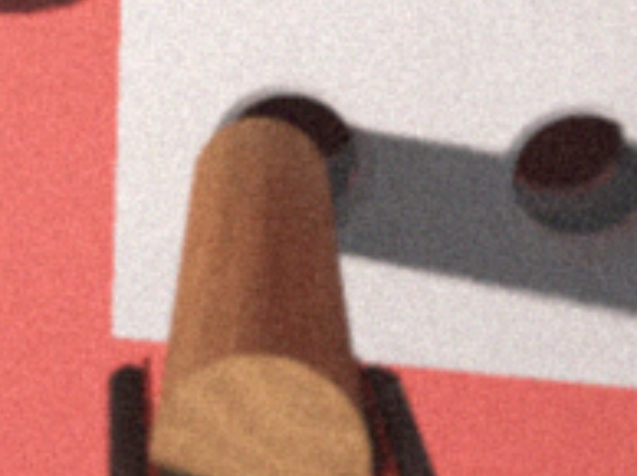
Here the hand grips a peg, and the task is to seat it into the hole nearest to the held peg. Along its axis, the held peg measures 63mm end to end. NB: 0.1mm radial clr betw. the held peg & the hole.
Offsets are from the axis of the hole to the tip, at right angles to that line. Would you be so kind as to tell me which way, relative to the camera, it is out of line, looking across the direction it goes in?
Away from the camera
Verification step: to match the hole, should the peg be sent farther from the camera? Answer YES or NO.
NO
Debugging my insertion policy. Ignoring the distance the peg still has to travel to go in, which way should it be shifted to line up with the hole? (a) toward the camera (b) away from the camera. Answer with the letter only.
a
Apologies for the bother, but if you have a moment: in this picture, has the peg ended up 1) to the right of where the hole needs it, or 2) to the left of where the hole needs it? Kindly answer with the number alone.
2
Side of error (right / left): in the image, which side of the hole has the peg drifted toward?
Left
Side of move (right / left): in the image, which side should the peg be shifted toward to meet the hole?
Right
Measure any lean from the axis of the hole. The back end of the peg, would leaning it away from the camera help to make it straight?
Yes
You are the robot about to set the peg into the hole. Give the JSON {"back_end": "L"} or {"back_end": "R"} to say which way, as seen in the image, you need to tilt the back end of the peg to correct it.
{"back_end": "L"}
